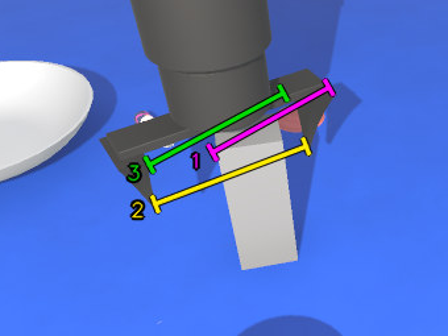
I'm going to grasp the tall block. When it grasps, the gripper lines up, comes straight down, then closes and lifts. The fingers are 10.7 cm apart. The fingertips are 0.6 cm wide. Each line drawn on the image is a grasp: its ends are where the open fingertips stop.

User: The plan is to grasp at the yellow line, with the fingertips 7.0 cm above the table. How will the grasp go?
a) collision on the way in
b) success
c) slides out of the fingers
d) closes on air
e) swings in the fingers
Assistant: b
